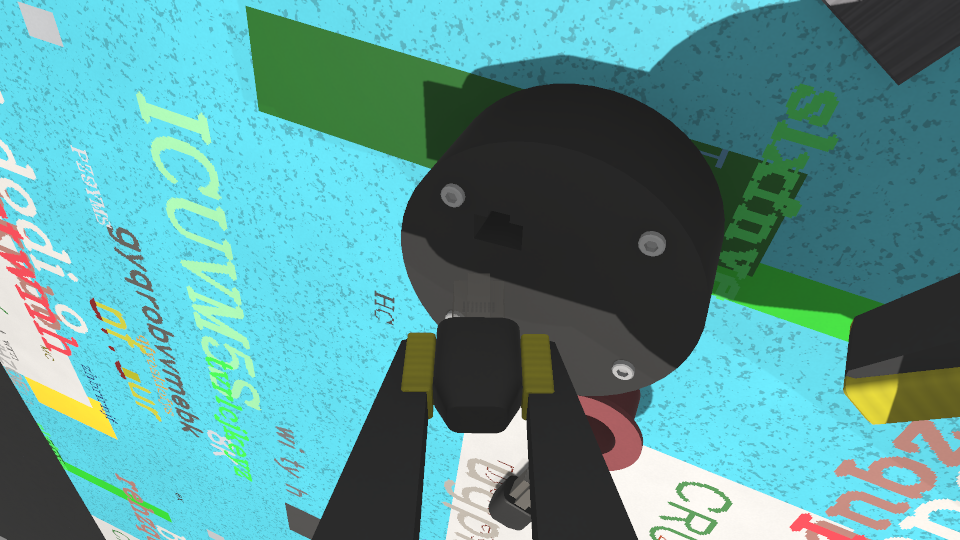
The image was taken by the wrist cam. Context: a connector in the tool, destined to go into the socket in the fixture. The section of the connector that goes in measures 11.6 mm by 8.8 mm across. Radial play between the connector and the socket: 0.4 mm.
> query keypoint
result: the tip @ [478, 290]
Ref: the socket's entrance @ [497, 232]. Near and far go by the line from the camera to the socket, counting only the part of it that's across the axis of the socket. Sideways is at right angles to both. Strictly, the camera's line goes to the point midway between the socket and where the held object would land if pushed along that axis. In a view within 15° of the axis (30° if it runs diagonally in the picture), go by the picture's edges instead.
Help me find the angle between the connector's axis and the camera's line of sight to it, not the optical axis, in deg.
42°
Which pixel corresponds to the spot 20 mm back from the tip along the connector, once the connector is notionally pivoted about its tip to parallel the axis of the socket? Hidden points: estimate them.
[443, 348]
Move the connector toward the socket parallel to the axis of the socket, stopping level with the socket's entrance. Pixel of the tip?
[496, 260]
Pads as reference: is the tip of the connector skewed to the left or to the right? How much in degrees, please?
0°
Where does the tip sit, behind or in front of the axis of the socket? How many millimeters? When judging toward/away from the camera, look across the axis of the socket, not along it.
behind, 8.0 mm
